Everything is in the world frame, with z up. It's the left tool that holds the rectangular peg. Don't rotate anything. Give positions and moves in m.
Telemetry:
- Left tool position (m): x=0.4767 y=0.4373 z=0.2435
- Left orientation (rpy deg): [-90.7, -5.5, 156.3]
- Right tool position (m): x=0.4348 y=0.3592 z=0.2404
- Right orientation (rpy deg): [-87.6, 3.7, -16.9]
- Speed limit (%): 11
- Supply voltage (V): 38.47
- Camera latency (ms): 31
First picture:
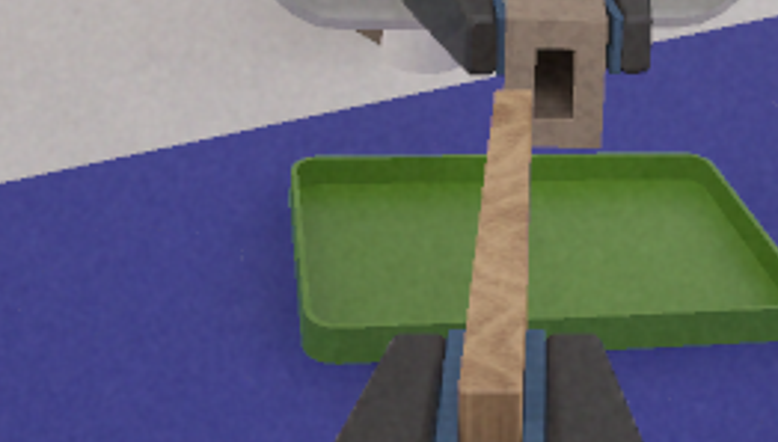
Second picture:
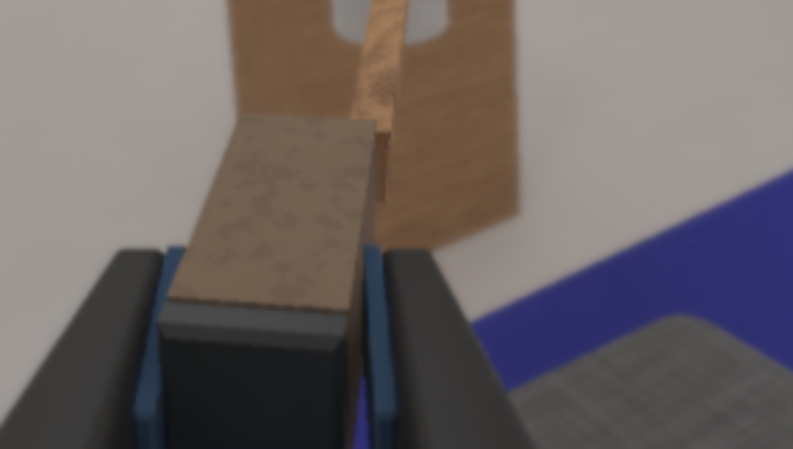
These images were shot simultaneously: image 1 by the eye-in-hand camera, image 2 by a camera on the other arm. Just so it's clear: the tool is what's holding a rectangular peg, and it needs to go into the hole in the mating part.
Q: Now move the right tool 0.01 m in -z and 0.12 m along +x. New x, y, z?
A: x=0.5548 y=0.3592 z=0.2304

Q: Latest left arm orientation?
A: [-90.7, -5.5, 156.3]
